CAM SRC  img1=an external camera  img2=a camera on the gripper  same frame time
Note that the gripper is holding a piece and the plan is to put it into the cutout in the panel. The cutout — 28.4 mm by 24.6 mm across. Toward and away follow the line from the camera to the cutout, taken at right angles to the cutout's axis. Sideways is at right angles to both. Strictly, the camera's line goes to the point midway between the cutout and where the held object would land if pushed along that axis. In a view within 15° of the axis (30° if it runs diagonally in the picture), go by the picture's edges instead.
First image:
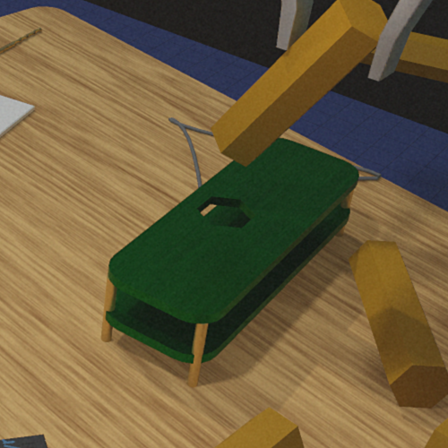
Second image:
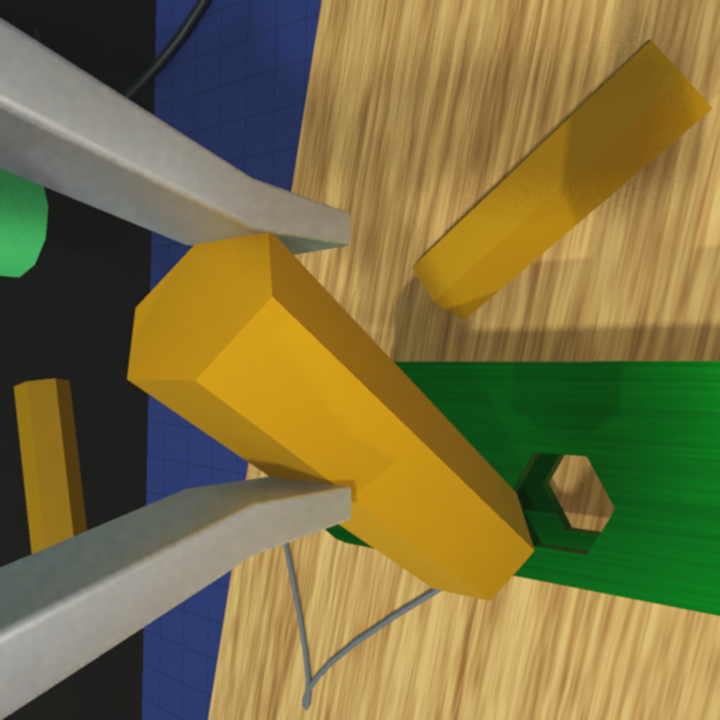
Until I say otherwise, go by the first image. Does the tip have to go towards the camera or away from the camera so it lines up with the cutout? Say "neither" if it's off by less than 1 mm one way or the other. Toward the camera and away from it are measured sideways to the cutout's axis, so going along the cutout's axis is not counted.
Towards
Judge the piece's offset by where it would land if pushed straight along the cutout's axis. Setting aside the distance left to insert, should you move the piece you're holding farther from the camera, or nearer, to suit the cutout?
Nearer
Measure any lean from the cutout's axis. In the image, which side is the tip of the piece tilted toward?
Left
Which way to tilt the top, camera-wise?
Away from the camera.
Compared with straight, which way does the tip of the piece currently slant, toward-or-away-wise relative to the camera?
Away from the camera
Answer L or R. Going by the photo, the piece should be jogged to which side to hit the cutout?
R
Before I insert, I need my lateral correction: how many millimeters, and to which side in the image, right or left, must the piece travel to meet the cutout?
1.2 mm, right
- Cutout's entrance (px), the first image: x=226, y=211
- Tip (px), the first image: x=235, y=141
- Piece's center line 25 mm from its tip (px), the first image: x=267, y=110
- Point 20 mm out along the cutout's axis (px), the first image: x=232, y=176
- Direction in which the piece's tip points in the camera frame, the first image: [-0.46, 0.51, 0.73]
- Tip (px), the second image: x=475, y=540
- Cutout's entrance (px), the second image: x=559, y=502
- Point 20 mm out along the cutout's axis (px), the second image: x=525, y=515
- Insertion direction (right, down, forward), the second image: [0.61, 0.00, 0.79]
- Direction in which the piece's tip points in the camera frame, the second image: [0.52, 0.52, 0.67]
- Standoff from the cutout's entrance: 35.4 mm
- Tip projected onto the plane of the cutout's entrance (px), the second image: x=540, y=514
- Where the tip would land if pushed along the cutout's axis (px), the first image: x=224, y=204
